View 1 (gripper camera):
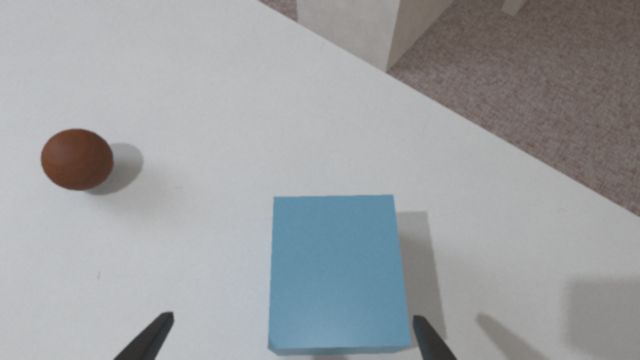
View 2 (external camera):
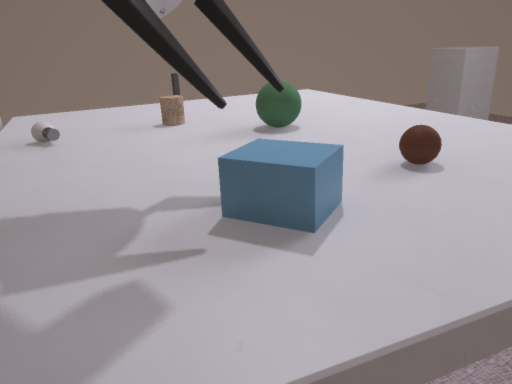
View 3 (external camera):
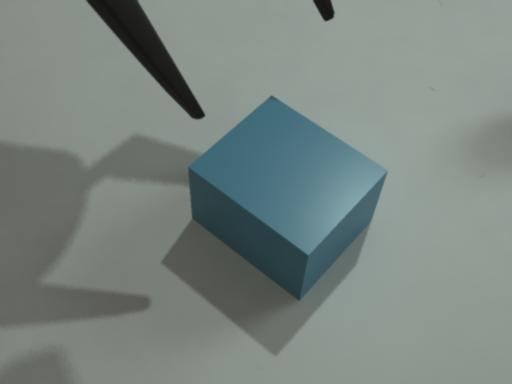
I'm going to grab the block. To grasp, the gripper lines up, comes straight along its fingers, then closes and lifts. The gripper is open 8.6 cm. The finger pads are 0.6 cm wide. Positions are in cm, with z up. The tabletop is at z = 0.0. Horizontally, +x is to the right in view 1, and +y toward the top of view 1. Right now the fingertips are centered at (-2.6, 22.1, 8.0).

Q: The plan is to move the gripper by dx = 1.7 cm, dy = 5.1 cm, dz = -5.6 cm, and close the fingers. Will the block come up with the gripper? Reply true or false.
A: true
